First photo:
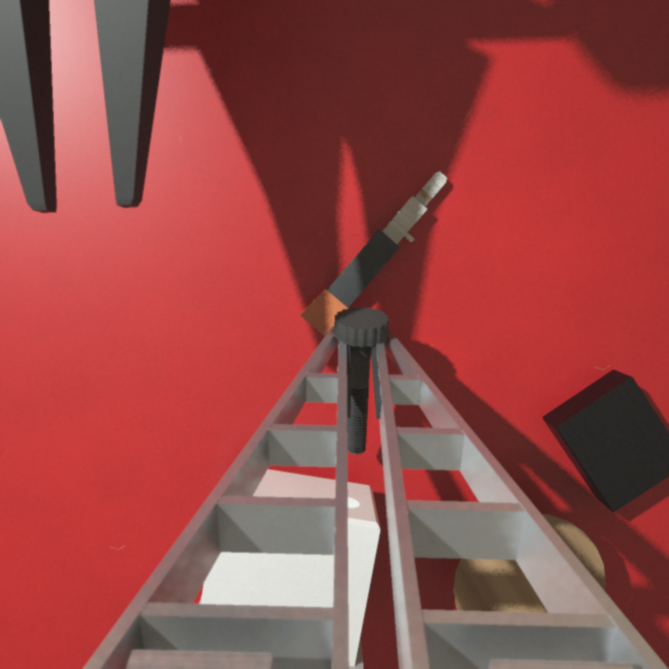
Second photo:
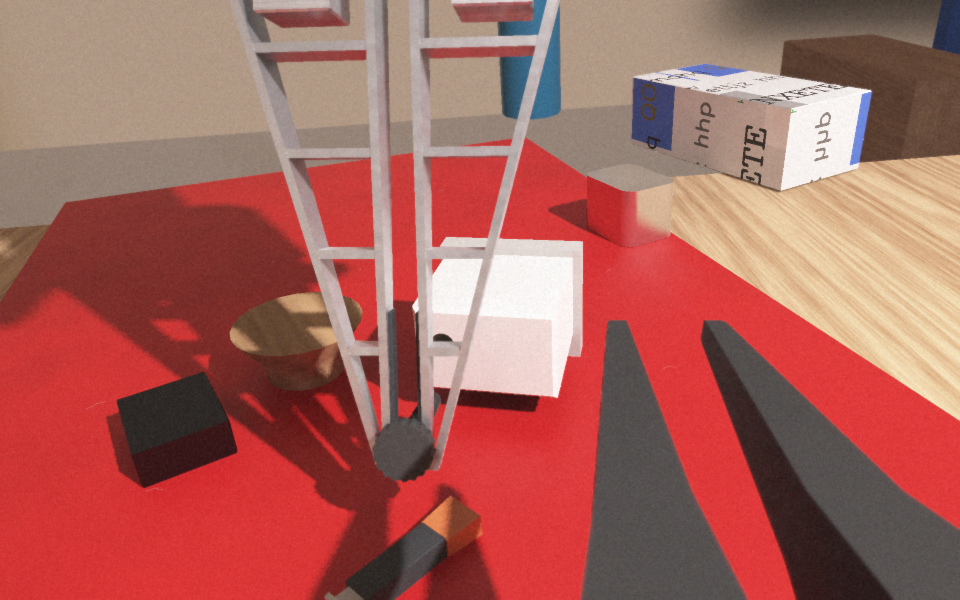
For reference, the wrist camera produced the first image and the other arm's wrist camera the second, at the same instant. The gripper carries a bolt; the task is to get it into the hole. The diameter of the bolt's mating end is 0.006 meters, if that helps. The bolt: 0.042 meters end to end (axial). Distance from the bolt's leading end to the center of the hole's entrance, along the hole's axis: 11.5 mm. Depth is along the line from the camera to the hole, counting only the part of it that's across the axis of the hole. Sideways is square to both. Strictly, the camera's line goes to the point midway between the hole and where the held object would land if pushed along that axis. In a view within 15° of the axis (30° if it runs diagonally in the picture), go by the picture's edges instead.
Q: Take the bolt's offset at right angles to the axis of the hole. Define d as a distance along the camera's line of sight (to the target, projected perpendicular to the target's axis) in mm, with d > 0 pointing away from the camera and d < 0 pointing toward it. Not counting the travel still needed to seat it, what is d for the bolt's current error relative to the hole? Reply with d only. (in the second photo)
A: 11.7
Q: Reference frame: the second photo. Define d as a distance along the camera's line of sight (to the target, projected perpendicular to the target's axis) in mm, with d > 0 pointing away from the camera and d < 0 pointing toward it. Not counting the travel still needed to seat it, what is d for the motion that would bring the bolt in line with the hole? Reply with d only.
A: -11.7
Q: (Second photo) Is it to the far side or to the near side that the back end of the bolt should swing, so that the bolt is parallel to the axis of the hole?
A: far side
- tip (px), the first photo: (356, 448)
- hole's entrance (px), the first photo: (346, 502)
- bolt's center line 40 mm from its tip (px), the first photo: (361, 325)
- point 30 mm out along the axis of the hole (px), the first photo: (365, 396)
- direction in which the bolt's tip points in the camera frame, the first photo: [-0.02, 0.90, 0.44]
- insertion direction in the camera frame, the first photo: [-0.17, 0.98, 0.12]
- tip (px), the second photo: (431, 400)
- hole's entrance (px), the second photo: (442, 344)
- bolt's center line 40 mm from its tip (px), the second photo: (404, 449)
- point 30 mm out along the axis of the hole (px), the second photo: (411, 402)
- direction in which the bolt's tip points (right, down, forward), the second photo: [0.09, -0.15, 0.98]
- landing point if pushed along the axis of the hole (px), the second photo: (442, 378)
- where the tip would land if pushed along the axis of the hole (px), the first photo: (349, 486)
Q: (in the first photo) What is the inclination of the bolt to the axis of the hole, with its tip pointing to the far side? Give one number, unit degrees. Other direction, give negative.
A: 20
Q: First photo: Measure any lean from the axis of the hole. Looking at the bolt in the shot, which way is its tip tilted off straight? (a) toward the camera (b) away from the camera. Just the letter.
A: b
